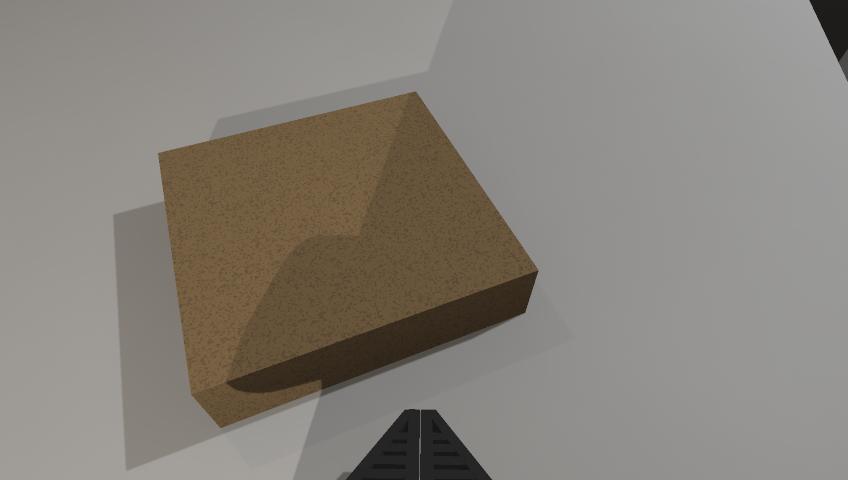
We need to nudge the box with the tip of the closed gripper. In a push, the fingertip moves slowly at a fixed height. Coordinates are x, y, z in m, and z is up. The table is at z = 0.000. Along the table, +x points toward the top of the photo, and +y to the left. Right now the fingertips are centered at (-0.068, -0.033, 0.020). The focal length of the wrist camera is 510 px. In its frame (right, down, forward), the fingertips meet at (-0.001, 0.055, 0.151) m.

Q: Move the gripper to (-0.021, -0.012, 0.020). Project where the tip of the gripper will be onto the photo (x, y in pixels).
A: (363, 291)

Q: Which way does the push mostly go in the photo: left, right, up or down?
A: up

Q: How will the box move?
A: It slides along with almost no turn.
